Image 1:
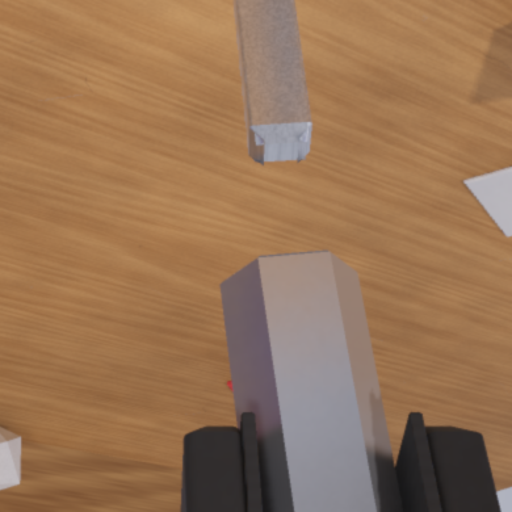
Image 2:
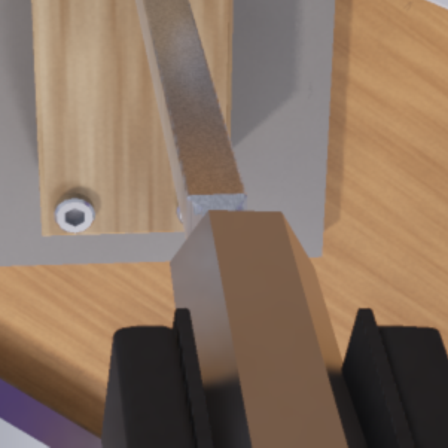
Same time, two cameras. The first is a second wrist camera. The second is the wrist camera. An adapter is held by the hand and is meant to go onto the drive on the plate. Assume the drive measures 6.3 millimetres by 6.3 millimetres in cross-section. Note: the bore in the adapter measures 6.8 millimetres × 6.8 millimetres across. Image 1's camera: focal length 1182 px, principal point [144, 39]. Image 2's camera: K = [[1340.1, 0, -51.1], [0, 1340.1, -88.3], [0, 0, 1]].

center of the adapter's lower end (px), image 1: [288, 275]
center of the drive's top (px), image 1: [281, 152]
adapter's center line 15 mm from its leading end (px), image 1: [312, 429]
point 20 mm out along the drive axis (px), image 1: [303, 340]
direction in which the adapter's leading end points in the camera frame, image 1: [-0.08, -0.83, 0.54]
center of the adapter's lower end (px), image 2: [241, 262]
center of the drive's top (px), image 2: [218, 227]
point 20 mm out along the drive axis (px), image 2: [251, 357]
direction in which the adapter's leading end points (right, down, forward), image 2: [0.08, -0.33, 0.94]
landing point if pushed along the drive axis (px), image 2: [222, 193]
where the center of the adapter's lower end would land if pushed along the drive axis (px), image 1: [276, 172]
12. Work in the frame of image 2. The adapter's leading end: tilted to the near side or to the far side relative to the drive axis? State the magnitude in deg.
4° to the far side
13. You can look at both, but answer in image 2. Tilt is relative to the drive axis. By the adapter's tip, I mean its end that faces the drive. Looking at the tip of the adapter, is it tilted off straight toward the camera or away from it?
Away
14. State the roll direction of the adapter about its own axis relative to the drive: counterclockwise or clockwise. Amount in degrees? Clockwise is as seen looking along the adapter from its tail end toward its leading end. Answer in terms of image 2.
28° counterclockwise
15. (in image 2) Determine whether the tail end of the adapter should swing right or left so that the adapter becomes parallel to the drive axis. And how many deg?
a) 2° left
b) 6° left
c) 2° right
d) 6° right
c
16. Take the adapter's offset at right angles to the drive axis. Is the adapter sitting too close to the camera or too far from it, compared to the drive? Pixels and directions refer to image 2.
Too close
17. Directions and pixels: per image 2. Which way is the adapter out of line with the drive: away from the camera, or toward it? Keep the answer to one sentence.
It is out of line toward the camera.
